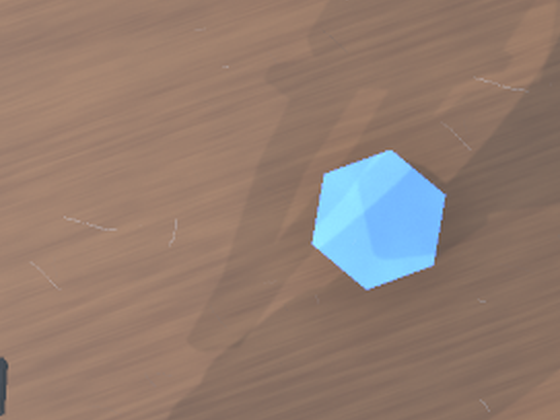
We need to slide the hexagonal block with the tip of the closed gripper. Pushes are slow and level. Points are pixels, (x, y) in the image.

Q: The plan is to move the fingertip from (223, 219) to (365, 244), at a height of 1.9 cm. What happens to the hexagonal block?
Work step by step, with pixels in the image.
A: In the image, it goes mostly right.
The center of mass is at (377, 219).
The push's line passes below the center of mass.
Pushing right, below the center of mass, turns it counterclockwise.
Answer: It slides, and turns counterclockwise by about 20° (seen from above).
